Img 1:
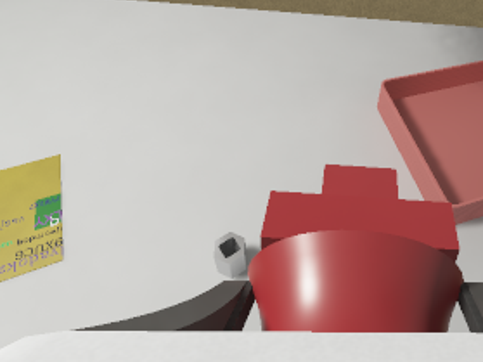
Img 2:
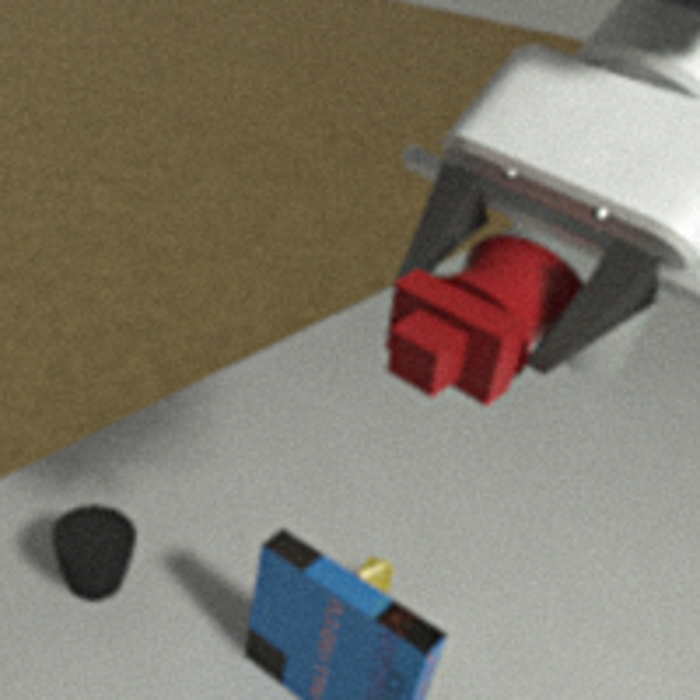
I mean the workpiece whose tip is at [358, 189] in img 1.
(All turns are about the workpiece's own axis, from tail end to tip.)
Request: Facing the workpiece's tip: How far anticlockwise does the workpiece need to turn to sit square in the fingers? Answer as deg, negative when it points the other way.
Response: -4
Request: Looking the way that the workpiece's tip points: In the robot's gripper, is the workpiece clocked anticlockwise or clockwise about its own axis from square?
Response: Clockwise
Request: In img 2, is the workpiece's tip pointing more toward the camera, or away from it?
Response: Toward
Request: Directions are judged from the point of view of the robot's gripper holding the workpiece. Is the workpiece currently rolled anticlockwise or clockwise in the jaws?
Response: Clockwise
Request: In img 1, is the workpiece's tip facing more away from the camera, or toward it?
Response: Away
